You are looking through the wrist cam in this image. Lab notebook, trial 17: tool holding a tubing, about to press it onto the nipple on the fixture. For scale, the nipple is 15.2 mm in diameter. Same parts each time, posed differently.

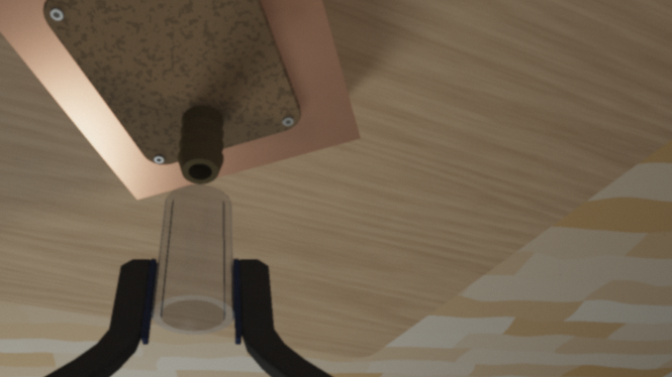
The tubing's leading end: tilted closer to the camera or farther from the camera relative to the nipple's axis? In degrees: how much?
0 degrees

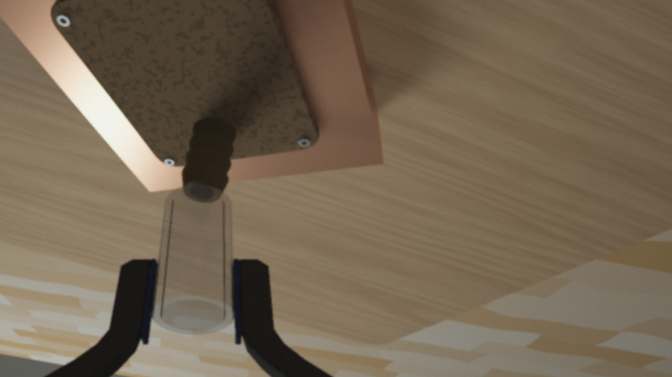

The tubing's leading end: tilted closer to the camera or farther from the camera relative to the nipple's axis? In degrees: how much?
farther, 8 degrees

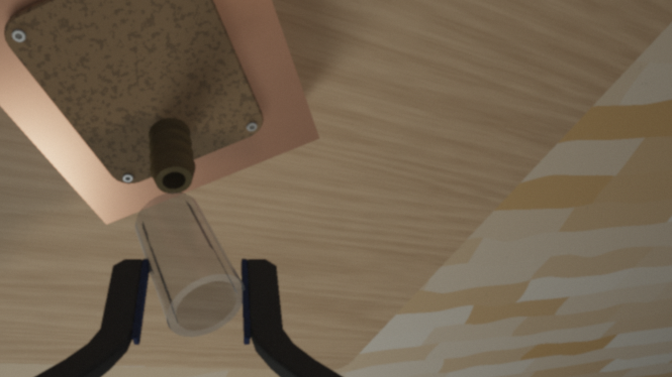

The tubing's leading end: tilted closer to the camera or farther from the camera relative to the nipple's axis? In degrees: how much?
farther, 7 degrees

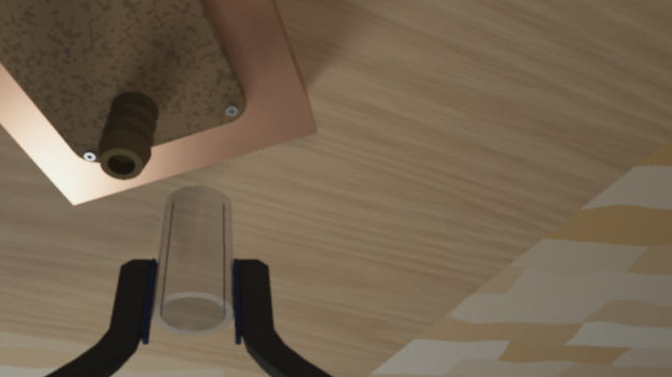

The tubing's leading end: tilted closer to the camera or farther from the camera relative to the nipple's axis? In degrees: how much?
0 degrees

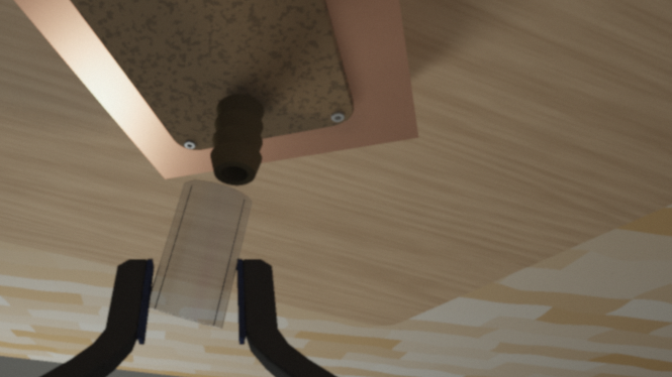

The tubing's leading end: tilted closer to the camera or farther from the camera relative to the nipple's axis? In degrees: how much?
closer, 16 degrees

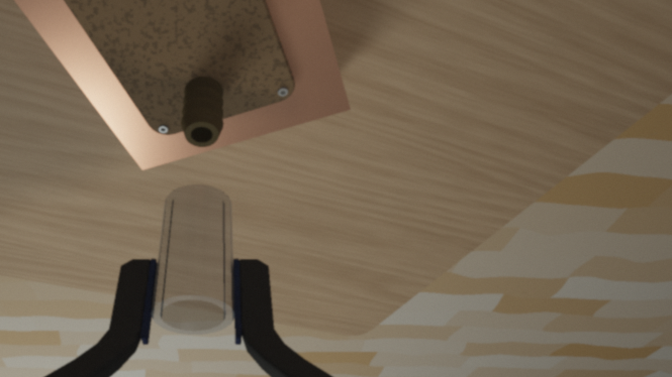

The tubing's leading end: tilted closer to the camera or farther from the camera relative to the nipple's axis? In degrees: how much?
0 degrees

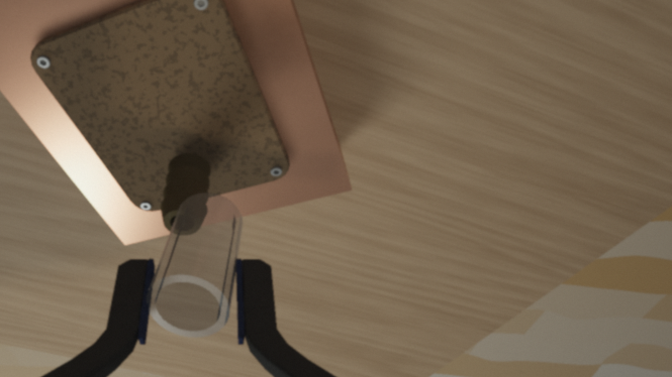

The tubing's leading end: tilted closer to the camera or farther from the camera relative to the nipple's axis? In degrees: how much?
farther, 11 degrees

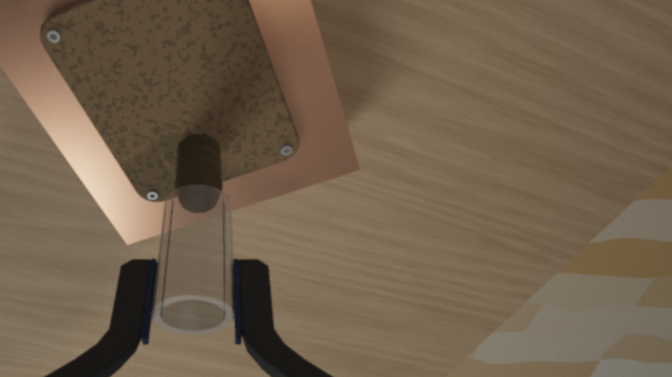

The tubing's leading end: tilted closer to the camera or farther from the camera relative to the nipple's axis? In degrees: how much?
closer, 10 degrees
